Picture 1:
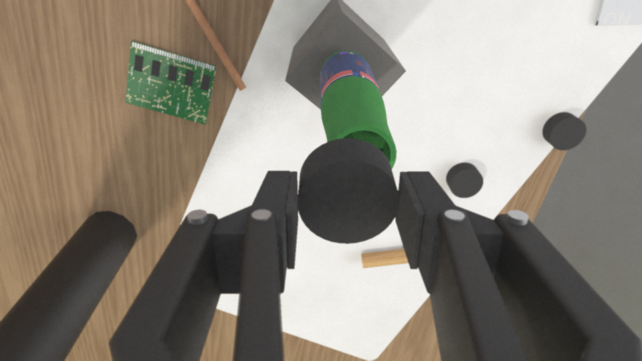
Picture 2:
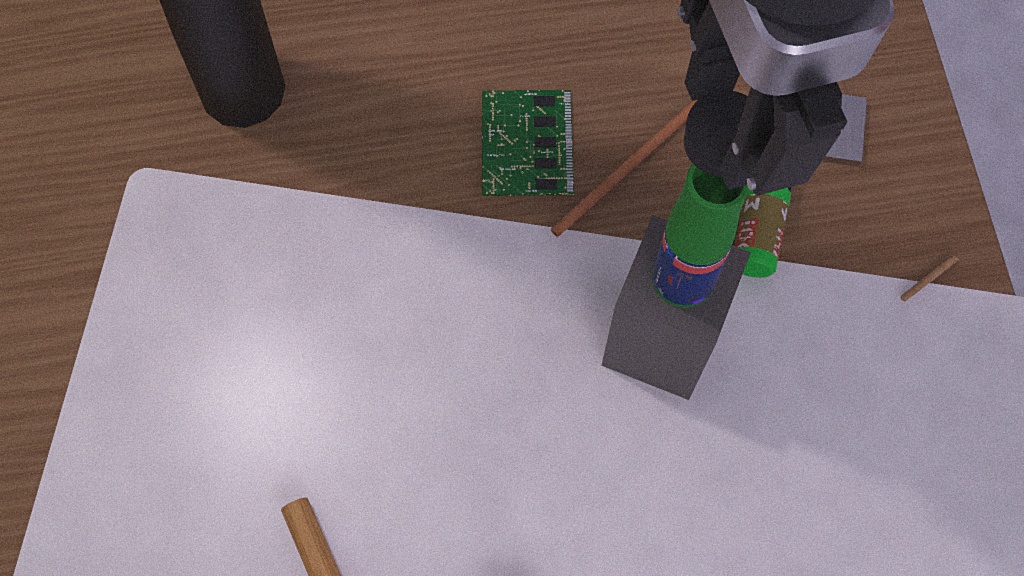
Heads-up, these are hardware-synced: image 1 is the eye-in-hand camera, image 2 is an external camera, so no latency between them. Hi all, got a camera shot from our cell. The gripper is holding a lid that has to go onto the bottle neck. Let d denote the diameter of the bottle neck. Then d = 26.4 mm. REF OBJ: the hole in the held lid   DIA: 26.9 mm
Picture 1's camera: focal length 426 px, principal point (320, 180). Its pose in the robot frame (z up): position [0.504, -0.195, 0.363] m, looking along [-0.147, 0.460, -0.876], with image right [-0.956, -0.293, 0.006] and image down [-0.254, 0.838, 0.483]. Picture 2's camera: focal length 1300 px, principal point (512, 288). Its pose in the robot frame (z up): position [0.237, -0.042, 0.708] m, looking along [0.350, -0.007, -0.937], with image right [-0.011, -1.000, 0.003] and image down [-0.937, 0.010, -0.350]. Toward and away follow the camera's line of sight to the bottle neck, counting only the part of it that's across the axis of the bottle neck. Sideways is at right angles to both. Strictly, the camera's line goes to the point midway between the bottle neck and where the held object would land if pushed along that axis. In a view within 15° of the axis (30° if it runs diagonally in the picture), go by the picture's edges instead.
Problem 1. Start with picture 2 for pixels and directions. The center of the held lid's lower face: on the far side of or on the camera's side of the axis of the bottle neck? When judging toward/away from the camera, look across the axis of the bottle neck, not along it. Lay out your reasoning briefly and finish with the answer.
Picture 2: leading end at (722, 141), bottle neck at (718, 180)
Picture 1: leading end at (345, 179), bottle neck at (362, 156)
Let g be the gap along the axis, d the offset away from picture 2's camera, and s the offset to the right in picture 2
s ≈ -3.5 mm
In picture 2 it looks 15.2 mm out along the axis: 0.45 g + 0.89 d + 0.01 s = 15.2
In picture 1 it looks 6.3 mm out along the axis: 0.44 g - 0.7 d - 0.56 s = 6.3
Solving: g = 20.6 mm, d = 6.7 mm
Final answer: Far side
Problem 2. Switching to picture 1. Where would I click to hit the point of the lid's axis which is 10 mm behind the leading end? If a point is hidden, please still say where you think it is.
(347, 196)
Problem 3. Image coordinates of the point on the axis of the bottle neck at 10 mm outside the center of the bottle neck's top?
(364, 168)
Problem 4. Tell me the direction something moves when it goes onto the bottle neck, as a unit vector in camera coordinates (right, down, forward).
[-0.01, -0.48, 0.88]
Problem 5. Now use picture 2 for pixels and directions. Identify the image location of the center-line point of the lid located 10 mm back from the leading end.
(725, 130)
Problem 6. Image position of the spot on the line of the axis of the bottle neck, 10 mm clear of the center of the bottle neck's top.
(722, 169)
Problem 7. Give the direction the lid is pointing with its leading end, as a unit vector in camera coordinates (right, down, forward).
[0.05, 0.34, 0.94]
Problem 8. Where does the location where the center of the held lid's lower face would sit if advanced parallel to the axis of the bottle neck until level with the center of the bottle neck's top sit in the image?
(715, 164)
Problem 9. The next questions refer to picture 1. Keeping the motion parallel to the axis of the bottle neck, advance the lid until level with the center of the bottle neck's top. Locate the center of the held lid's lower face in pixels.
(342, 153)
